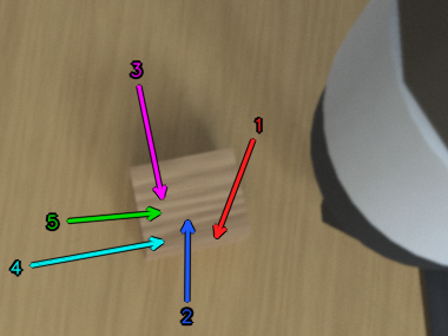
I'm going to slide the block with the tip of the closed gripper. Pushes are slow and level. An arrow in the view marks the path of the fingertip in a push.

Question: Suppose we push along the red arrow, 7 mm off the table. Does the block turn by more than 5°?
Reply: Yes
